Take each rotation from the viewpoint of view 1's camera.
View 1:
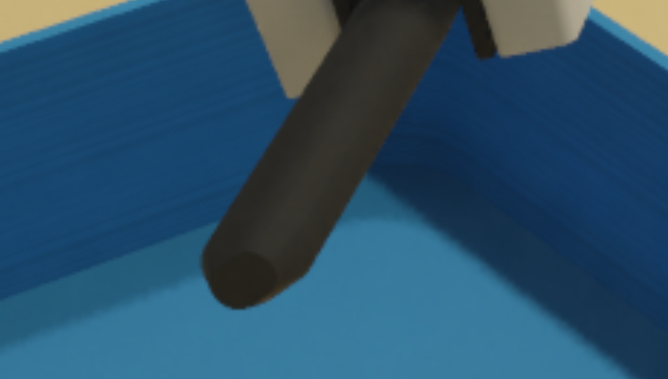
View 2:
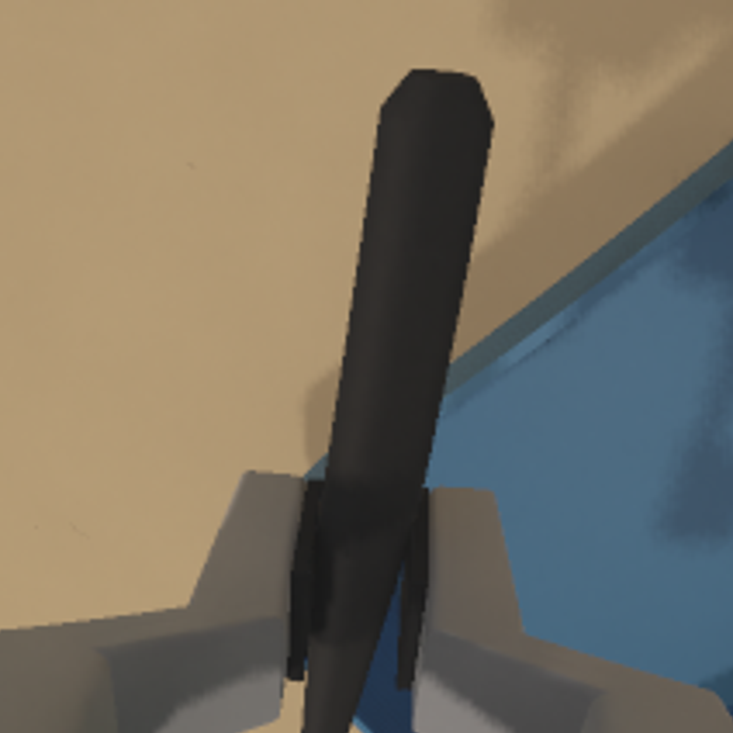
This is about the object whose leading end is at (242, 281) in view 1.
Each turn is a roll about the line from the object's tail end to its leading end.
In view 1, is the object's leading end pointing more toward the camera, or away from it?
toward

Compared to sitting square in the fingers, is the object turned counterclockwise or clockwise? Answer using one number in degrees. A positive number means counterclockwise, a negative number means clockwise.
25
